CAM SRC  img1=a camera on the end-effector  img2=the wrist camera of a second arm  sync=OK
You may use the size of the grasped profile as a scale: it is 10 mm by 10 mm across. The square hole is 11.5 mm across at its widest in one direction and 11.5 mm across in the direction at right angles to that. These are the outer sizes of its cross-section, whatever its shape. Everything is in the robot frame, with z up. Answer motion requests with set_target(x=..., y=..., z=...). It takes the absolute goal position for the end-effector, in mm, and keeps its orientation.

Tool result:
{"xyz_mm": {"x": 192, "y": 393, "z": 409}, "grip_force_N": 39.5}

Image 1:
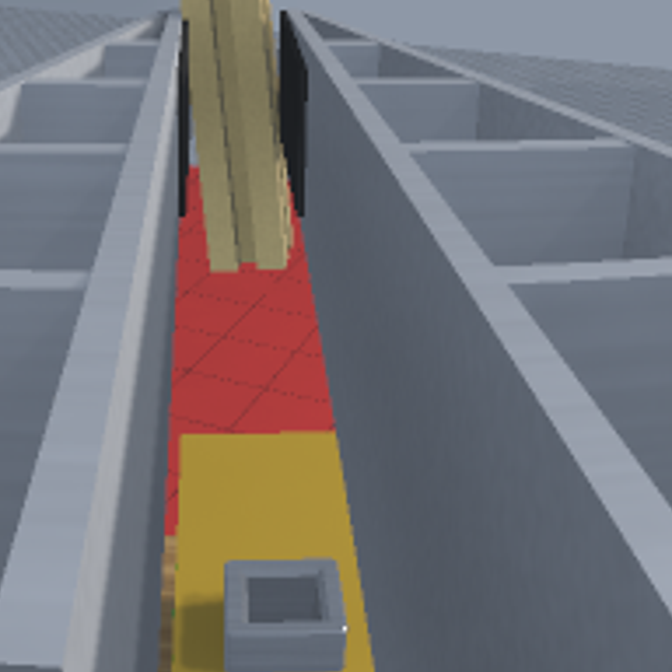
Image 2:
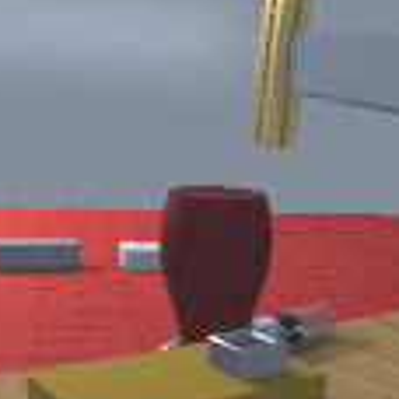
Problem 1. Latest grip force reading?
39.5 N

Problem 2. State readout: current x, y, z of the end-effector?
{"x": 192, "y": 393, "z": 409}

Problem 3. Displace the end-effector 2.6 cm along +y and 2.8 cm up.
set_target(x=192, y=419, z=437)
